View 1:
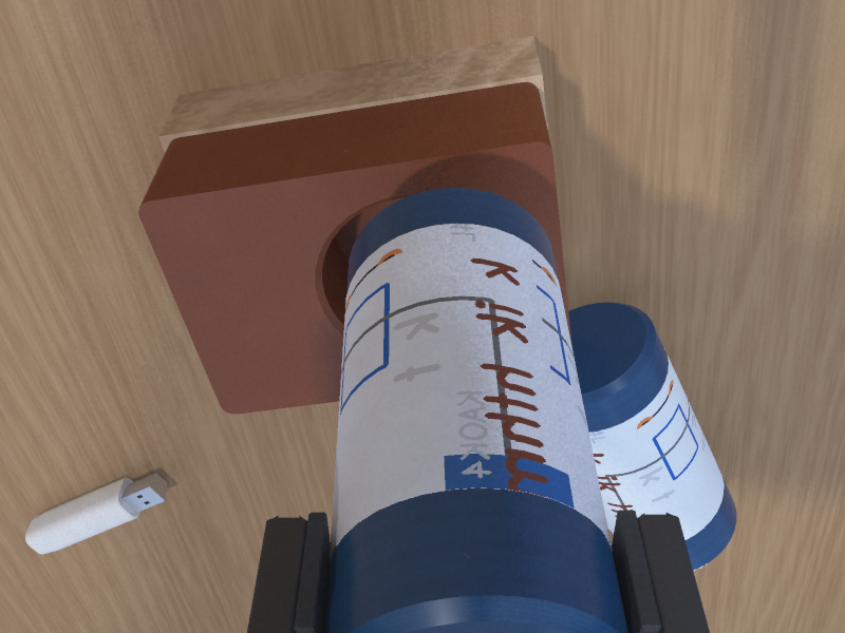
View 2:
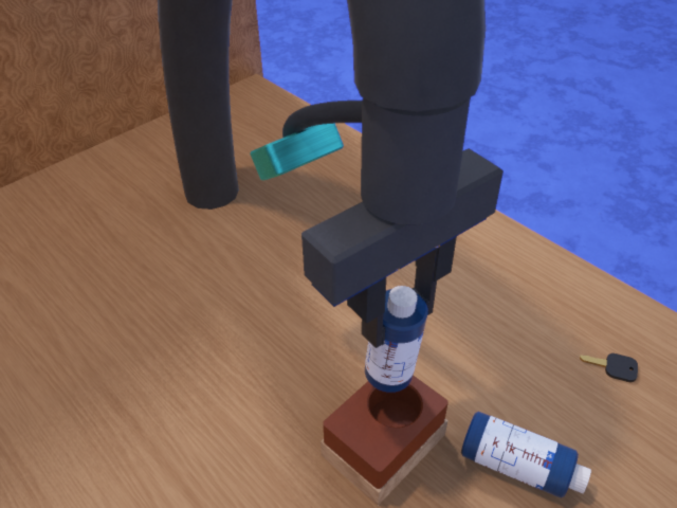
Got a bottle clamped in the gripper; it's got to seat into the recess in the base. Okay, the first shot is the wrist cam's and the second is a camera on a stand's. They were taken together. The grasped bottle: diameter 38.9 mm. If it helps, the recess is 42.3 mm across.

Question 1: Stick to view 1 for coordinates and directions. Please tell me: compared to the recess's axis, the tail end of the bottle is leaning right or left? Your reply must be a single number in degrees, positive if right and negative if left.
1
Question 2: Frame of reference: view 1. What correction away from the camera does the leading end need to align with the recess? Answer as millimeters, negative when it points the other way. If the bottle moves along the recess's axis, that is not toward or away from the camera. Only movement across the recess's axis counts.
17
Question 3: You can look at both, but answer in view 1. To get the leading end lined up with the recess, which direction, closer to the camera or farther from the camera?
Farther
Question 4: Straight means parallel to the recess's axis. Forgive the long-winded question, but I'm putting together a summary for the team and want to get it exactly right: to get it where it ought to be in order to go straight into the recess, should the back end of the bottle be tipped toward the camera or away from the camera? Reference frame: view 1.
Toward
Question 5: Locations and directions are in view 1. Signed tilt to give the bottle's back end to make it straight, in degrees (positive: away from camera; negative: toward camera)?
-4°
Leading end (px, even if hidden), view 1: (450, 266)
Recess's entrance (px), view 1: (419, 284)
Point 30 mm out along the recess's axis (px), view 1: (417, 377)
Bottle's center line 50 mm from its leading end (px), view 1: (464, 477)
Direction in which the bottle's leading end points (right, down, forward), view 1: [-0.02, -0.67, 0.74]
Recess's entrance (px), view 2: (394, 403)
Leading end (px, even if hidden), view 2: (388, 372)
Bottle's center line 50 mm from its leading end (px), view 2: (395, 335)
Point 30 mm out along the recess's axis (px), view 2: (396, 381)
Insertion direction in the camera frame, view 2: [0.02, 0.71, 0.70]
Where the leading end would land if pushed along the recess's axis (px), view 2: (387, 385)
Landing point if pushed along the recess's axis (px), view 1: (449, 218)
